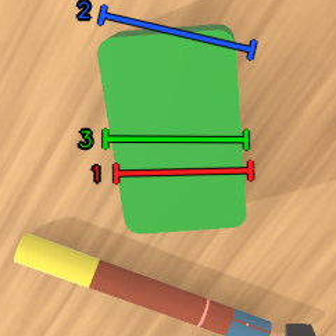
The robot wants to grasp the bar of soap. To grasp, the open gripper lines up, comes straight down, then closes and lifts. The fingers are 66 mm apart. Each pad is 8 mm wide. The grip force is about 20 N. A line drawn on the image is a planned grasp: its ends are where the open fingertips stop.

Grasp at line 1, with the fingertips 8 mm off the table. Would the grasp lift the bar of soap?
Yes
